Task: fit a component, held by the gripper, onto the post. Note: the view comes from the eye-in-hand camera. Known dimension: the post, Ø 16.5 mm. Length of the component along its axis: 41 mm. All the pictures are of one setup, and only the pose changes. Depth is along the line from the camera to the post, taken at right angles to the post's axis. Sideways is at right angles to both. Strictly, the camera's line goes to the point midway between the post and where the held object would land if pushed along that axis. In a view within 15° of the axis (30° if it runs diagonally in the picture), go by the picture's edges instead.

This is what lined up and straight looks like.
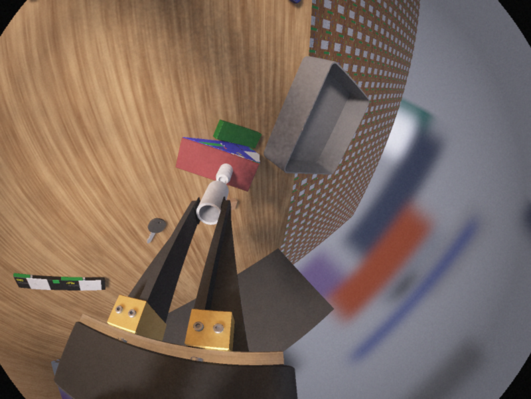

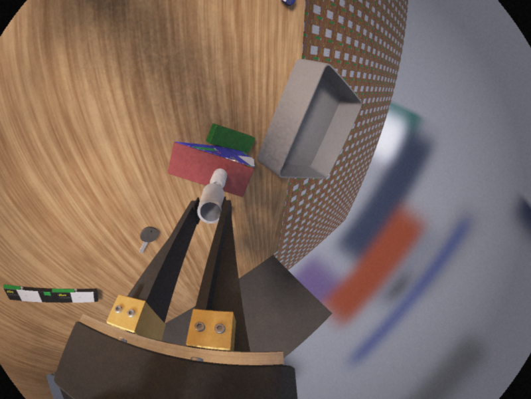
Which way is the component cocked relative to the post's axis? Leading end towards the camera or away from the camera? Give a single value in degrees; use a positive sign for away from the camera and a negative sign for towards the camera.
7

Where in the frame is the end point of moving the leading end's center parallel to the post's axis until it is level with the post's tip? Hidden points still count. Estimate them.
(215,187)

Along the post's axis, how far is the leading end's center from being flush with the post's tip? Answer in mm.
13.7 mm

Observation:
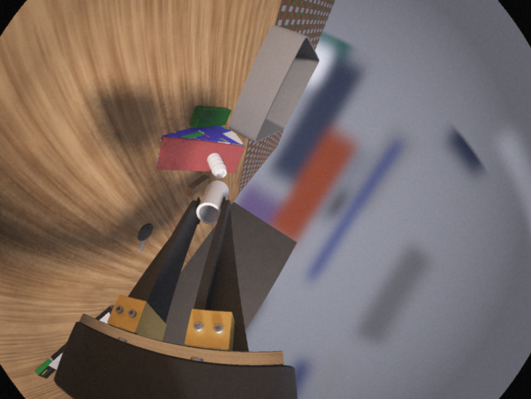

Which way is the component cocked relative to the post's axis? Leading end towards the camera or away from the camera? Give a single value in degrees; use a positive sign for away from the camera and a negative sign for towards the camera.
25

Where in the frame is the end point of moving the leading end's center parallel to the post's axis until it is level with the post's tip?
(211,175)

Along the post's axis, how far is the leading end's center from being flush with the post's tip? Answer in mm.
23.3 mm

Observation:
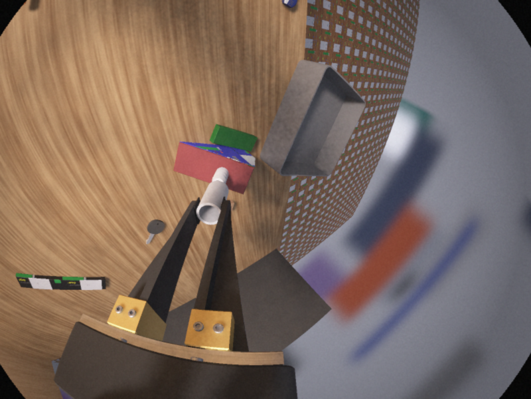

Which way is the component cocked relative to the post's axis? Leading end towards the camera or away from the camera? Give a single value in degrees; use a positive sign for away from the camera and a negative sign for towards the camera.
0

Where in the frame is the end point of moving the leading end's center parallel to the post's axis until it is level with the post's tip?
(222,178)

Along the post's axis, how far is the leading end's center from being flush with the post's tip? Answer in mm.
28.4 mm

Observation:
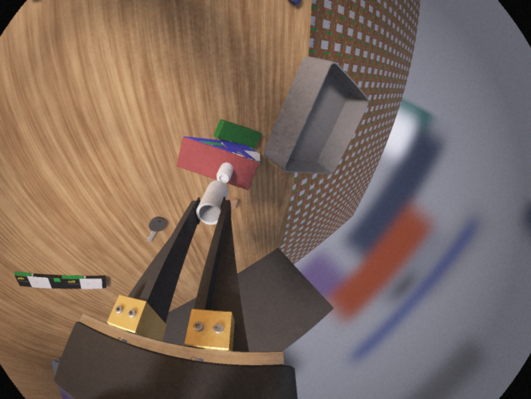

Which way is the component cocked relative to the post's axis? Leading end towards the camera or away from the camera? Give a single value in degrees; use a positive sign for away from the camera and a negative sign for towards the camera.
0

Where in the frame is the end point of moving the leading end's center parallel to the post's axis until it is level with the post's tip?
(222,178)

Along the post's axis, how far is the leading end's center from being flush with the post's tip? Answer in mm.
27.2 mm

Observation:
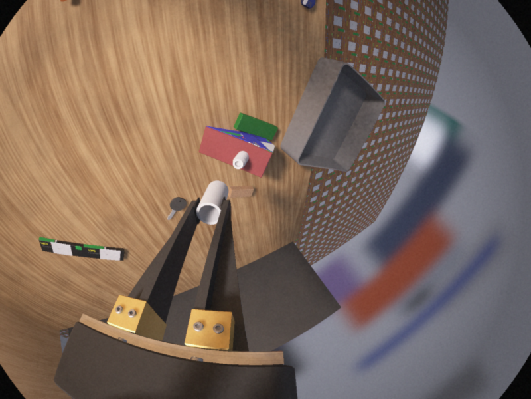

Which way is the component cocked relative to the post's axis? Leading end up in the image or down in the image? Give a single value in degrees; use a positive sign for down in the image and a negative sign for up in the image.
1

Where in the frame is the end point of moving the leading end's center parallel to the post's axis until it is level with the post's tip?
(234,166)

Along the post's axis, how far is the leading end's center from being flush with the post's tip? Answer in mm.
Unclear at this size: roughly 42 to 67 mm. A closer look would help.

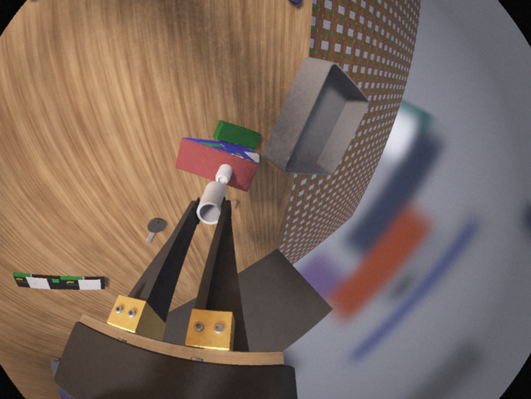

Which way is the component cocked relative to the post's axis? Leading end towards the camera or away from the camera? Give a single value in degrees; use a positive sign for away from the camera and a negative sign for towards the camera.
4

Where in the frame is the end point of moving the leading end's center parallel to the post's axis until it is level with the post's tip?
(220,180)

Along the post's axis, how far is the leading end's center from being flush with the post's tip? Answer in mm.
24.5 mm

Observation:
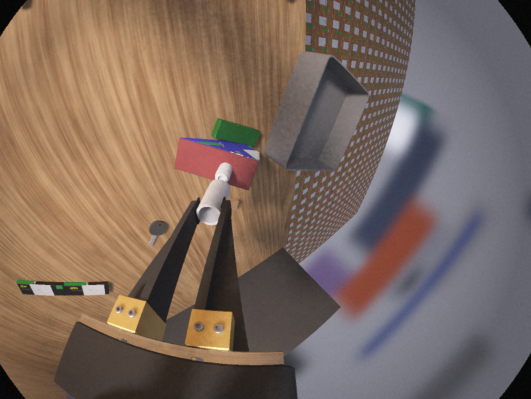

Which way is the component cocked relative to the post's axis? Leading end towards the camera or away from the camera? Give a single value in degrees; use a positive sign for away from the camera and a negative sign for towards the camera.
-5

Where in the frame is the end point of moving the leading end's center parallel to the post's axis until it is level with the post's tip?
(223,179)

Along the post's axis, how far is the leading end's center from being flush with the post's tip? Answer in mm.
20.8 mm
